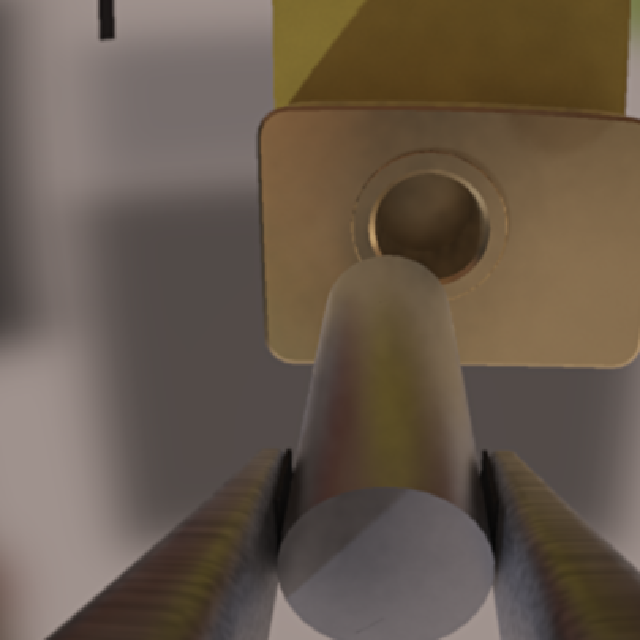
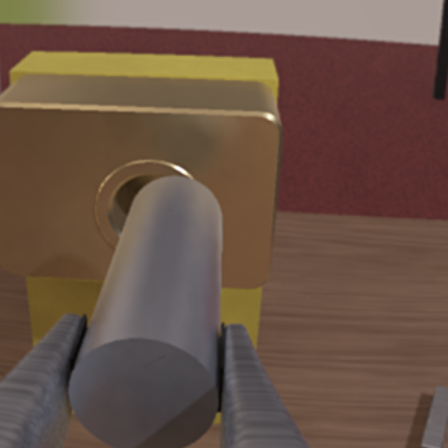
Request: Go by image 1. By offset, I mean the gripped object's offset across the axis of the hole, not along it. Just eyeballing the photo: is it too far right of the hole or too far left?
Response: It's too far left.

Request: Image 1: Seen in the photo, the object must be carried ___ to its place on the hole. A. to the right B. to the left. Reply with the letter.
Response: A

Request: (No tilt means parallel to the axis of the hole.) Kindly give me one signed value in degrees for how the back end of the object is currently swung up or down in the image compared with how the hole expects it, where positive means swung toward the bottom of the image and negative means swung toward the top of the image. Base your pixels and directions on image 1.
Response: +4.7°

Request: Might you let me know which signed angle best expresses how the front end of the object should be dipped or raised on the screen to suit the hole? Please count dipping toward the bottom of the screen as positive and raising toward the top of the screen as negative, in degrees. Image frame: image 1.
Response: +4.7°

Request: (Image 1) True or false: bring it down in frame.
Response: False

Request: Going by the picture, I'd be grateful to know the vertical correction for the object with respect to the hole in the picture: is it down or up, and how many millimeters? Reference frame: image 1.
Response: Up, 15 mm
